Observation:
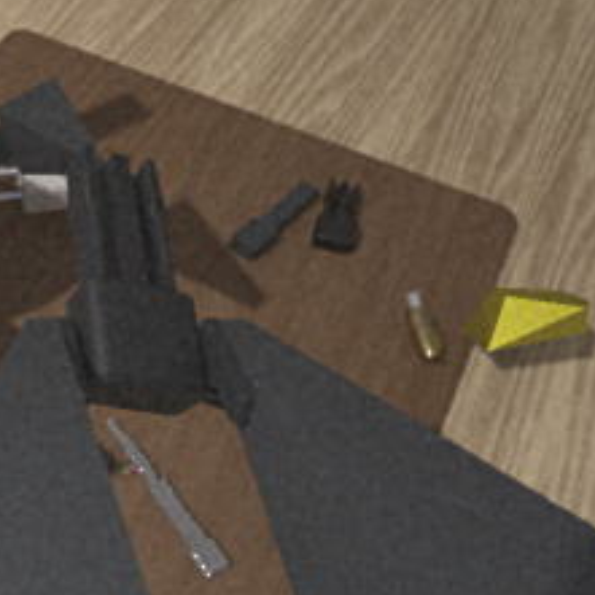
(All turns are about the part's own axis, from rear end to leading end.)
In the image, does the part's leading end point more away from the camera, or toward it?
Away

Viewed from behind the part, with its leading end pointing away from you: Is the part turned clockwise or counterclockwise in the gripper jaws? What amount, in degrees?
18° clockwise

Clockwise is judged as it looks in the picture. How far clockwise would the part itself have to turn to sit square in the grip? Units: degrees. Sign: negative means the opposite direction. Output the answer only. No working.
-18
